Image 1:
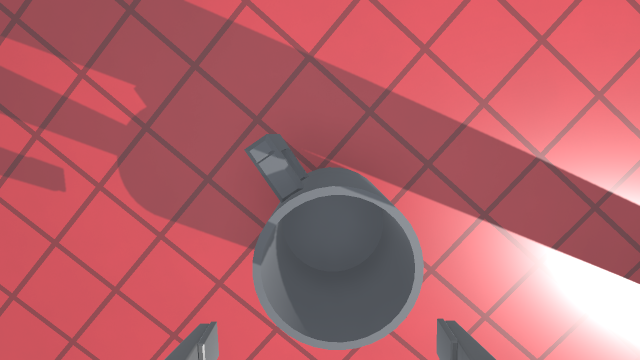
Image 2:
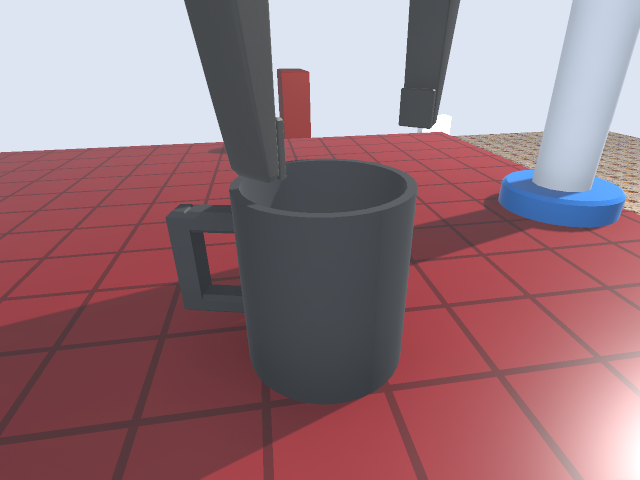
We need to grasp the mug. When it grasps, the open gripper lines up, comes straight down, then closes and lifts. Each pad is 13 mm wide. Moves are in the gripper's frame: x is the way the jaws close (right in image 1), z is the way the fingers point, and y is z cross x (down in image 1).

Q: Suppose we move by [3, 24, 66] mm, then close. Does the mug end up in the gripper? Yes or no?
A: No
